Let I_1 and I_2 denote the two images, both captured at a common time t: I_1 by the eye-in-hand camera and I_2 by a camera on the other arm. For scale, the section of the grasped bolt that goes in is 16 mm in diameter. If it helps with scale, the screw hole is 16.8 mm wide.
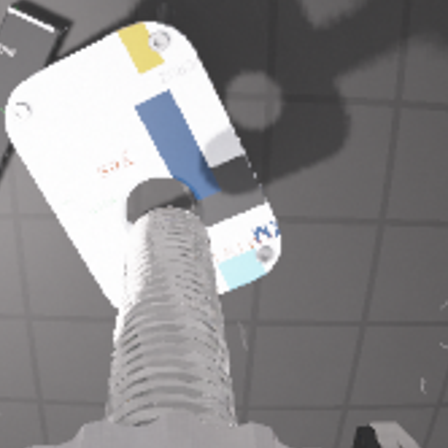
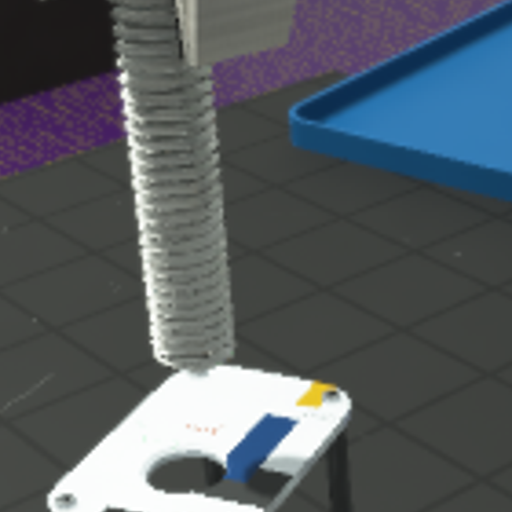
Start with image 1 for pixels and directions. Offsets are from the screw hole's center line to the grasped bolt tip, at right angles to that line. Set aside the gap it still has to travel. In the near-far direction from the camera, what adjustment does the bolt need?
Move it farther from the camera.

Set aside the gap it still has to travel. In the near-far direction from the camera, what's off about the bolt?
It's too near the camera.

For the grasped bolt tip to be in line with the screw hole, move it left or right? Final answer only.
Left

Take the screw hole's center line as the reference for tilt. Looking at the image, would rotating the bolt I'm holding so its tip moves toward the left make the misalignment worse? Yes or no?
Yes

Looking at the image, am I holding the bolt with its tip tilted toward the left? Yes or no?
Yes

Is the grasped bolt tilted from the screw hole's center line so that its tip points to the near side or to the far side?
Far side
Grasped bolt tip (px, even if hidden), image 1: x=169, y=244
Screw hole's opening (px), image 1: x=161, y=212
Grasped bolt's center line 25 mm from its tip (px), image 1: x=169, y=314
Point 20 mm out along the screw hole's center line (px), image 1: x=157, y=255
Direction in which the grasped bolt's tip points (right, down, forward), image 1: [0.05, -0.45, 0.89]
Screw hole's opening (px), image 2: x=185, y=467
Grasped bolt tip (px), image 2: x=195, y=352
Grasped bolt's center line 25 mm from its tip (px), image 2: x=182, y=228
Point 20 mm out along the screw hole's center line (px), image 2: x=170, y=381
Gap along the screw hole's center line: 25.0 mm
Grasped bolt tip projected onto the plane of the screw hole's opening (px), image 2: x=212, y=462
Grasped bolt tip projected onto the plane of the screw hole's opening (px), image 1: x=172, y=192

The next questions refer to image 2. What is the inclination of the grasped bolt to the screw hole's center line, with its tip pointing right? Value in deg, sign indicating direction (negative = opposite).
-3

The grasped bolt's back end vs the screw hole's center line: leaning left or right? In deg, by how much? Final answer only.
3 deg right
